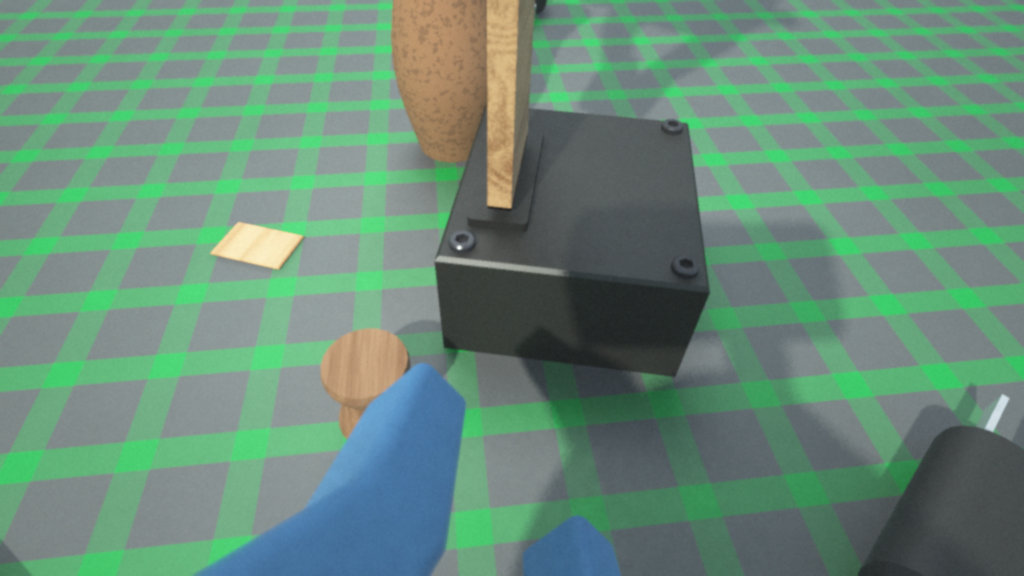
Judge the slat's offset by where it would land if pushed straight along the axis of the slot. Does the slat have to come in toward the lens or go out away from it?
out
